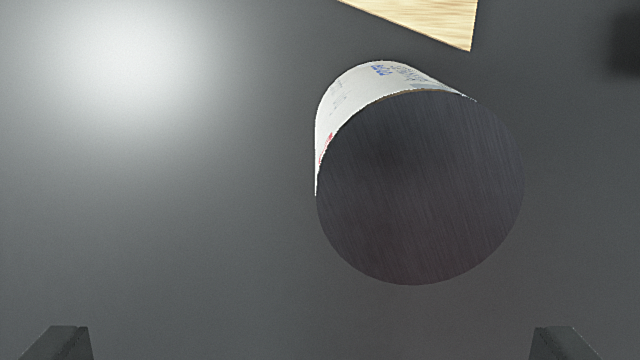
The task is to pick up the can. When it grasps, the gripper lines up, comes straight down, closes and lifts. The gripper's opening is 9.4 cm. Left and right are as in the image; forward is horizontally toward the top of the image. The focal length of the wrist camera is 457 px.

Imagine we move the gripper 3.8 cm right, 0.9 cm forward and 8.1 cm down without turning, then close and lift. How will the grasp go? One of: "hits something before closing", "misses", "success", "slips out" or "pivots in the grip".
success

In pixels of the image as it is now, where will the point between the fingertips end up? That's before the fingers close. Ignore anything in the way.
(413, 182)

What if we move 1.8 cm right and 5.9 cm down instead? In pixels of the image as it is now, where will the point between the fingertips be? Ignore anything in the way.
(367, 230)

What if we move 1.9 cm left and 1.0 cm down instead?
(233, 322)

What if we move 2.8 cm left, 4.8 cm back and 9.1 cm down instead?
(250, 297)

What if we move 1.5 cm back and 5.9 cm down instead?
(313, 269)
